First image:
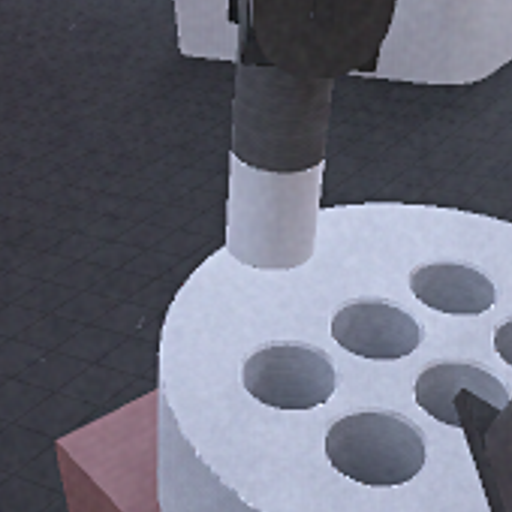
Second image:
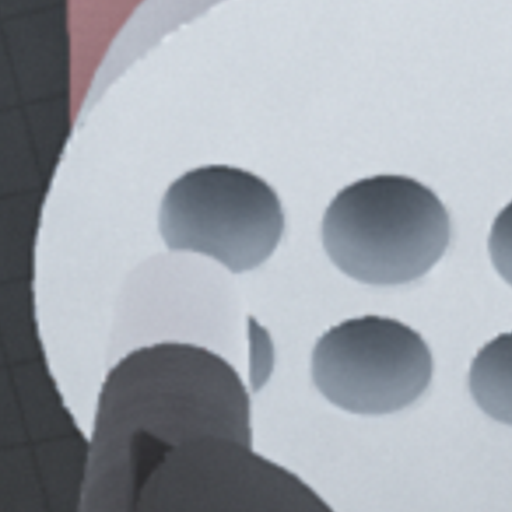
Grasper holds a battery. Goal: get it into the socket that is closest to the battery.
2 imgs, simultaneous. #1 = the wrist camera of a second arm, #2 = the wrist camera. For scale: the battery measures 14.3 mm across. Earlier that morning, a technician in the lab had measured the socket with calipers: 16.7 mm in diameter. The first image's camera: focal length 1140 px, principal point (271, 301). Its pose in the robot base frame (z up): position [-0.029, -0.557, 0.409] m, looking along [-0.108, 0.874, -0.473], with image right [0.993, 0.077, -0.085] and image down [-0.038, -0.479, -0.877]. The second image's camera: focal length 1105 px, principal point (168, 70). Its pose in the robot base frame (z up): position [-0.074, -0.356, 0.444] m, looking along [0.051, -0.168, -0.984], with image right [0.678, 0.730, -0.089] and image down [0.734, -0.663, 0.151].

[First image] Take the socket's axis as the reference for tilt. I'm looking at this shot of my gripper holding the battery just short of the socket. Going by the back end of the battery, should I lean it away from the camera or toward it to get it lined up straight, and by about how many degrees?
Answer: Toward the camera, 4°

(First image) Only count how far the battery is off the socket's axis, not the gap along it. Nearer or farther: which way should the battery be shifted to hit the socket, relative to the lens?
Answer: Nearer

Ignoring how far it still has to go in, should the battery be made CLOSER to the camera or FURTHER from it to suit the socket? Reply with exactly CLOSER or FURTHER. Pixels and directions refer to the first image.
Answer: CLOSER

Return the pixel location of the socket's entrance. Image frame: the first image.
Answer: (289, 373)

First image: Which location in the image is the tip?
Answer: (269, 247)

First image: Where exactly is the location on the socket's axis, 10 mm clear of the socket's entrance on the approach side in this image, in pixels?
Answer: (294, 330)

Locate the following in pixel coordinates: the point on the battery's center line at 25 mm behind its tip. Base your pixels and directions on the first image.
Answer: (281, 105)

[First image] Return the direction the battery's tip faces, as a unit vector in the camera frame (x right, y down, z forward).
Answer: [-0.07, 0.82, 0.57]

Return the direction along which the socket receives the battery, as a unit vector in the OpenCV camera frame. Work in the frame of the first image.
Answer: [-0.07, 0.78, 0.62]

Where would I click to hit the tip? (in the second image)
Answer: (180, 307)

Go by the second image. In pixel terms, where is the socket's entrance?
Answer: (220, 224)

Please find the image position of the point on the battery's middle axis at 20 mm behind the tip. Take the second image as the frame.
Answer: (172, 424)

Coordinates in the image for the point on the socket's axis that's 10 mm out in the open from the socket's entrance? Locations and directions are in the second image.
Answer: (215, 265)

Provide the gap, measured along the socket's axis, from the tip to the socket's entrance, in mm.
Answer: 25.8 mm

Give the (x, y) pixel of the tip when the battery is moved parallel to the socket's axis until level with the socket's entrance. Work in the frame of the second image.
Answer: (197, 192)

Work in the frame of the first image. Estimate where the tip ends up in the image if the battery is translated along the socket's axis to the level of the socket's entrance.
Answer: (259, 366)

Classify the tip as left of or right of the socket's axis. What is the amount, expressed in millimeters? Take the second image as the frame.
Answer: left, 3.4 mm

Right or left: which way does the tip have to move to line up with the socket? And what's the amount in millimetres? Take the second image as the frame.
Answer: right, 3.4 mm
